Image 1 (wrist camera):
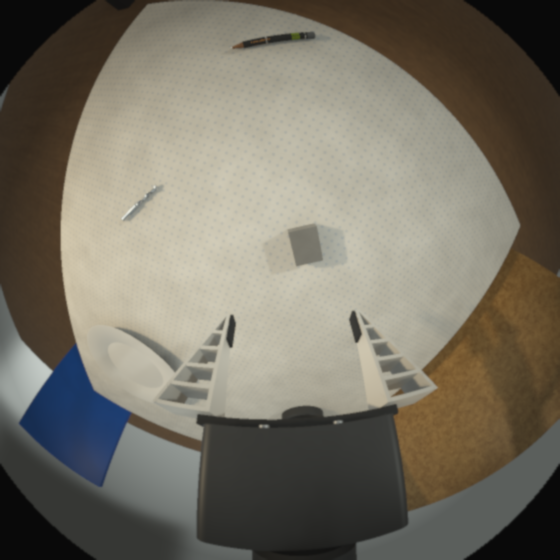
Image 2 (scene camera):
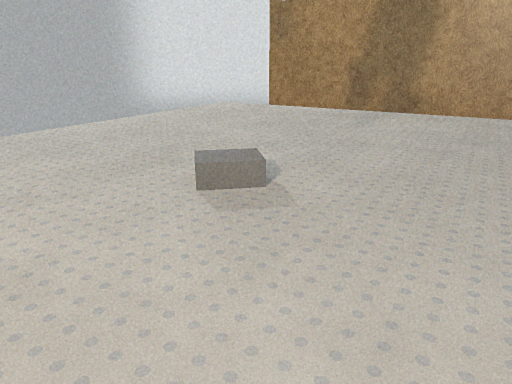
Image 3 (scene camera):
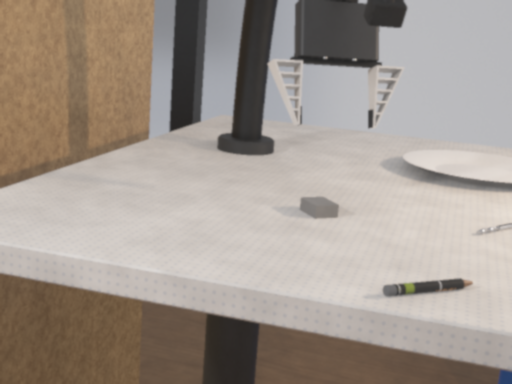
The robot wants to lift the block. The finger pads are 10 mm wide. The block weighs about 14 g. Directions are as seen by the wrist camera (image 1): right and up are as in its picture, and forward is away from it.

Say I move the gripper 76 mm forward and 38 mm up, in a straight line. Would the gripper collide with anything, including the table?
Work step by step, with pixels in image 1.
Path of the gripper's tip: (293, 317) to (288, 268)
Height above the table: 95 mm to 10 mm
Nothing is in the way.
Answer: No.
